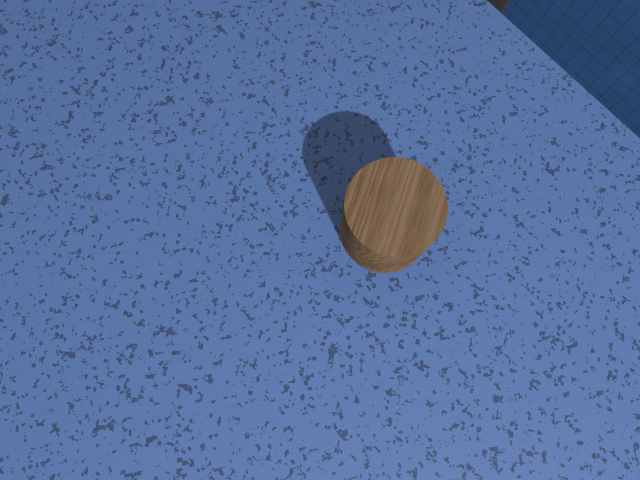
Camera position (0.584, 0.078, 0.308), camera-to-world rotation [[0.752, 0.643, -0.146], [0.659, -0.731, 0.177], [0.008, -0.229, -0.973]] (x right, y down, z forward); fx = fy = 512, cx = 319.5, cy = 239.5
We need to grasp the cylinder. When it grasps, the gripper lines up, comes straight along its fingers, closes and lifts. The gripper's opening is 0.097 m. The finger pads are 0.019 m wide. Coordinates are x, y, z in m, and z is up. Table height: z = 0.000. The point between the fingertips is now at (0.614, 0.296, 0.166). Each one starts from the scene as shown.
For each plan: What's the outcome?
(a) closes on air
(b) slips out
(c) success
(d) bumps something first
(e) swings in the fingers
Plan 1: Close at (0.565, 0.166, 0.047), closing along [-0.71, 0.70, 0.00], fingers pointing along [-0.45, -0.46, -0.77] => c
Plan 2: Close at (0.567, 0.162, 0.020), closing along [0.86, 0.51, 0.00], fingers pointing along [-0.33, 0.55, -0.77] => c
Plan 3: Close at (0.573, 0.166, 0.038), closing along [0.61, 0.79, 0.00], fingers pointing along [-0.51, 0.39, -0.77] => c
